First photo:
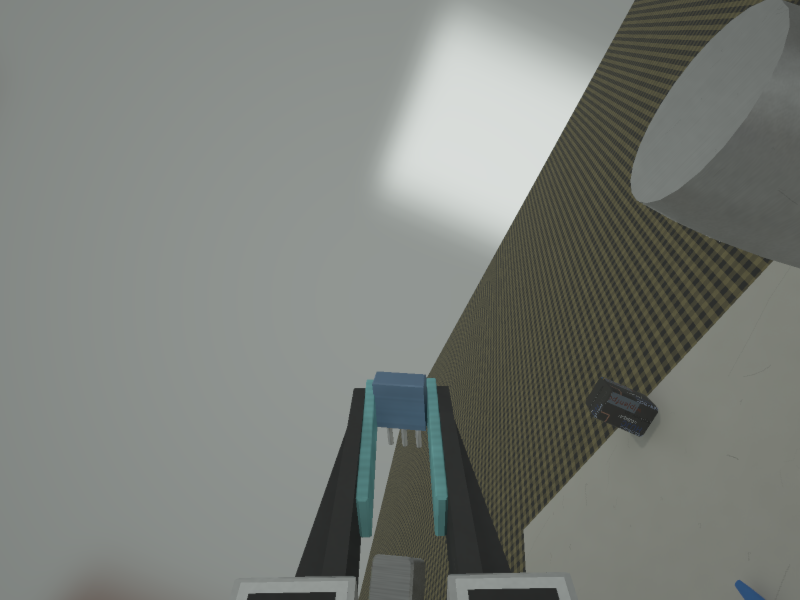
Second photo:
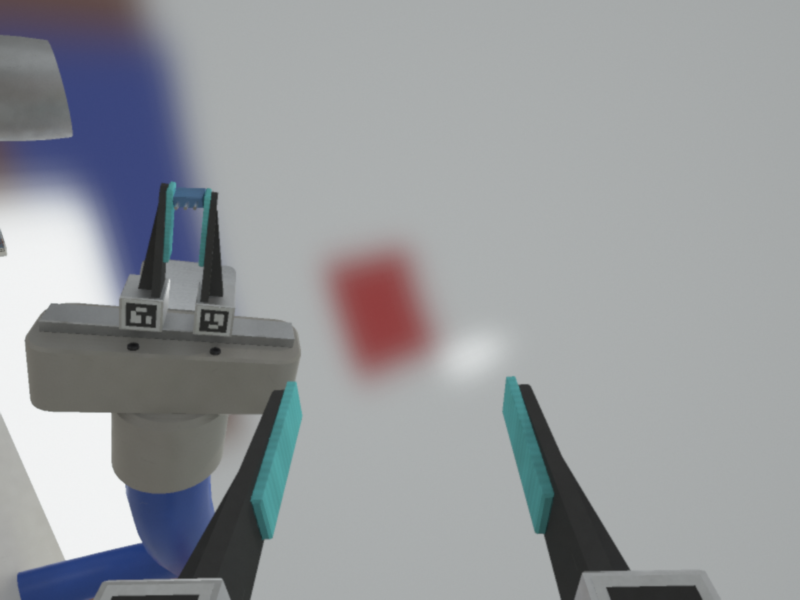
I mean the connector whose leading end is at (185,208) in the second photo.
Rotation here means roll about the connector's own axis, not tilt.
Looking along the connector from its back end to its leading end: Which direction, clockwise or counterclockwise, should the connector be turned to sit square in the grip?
Counterclockwise

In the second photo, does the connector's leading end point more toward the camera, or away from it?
Toward

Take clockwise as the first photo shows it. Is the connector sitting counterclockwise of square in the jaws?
No
